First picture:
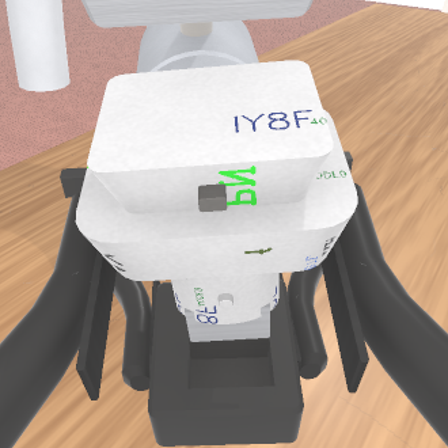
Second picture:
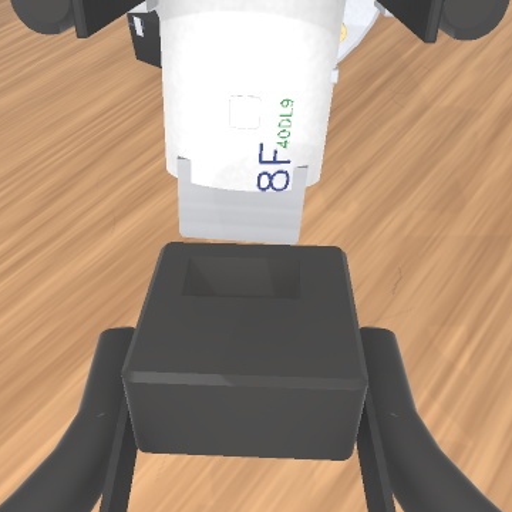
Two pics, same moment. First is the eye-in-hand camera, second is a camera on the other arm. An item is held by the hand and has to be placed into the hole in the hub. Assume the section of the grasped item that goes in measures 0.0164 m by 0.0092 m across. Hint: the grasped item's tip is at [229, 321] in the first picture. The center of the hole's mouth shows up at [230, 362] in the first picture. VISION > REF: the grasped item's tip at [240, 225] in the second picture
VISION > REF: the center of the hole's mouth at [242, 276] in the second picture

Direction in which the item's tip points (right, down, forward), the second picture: [-0.05, 0.75, 0.65]
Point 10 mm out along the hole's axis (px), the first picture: [229, 338]
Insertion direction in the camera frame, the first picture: [0.03, 0.72, 0.69]
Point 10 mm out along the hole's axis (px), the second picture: [242, 221]
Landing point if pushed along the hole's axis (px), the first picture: [229, 349]
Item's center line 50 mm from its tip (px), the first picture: [209, 127]

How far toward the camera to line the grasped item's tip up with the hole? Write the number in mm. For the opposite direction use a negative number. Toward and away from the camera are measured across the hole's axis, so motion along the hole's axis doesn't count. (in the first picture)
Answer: 3.4

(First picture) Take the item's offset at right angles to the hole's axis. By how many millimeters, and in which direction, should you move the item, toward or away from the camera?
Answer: 3.4 mm toward the camera
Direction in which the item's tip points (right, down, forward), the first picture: [0.09, 0.72, 0.69]
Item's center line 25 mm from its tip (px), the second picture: [250, 28]
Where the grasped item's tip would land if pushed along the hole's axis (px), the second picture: [240, 288]
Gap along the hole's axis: 11.1 mm

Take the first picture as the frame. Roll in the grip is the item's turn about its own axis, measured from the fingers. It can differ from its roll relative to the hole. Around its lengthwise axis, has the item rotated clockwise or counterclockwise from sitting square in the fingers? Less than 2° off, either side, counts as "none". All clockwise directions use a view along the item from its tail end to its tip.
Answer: none
